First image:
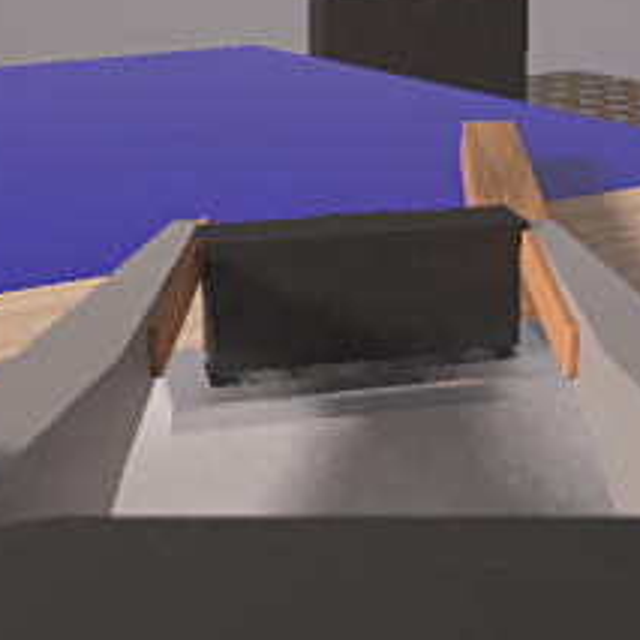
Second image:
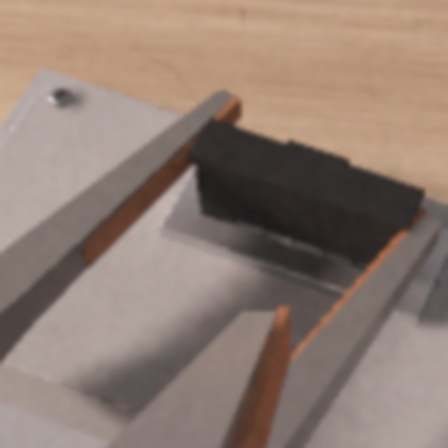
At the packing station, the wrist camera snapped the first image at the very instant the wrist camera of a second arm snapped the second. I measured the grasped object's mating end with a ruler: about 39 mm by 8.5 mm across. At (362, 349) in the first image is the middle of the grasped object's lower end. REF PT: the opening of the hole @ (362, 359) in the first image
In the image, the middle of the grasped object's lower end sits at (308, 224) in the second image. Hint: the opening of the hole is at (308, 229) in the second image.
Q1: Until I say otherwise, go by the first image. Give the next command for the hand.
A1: It's lined up and straight, so slide it straight in.

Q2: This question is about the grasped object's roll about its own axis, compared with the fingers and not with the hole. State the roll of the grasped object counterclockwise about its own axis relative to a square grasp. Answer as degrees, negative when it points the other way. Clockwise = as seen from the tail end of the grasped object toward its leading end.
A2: 14
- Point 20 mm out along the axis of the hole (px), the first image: (362, 206)
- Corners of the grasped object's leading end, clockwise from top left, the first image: (203, 350), (496, 324), (519, 347), (212, 376)
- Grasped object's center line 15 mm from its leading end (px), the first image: (362, 234)
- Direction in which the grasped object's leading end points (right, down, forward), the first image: [0.00, 0.98, 0.19]
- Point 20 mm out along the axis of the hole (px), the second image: (305, 164)
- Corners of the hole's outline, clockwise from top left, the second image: (219, 176), (419, 244), (400, 283), (198, 213)
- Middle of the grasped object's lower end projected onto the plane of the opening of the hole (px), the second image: (308, 228)
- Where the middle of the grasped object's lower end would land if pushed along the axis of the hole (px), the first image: (362, 359)

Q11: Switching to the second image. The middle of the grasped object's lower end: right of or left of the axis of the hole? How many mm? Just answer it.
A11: 0 mm
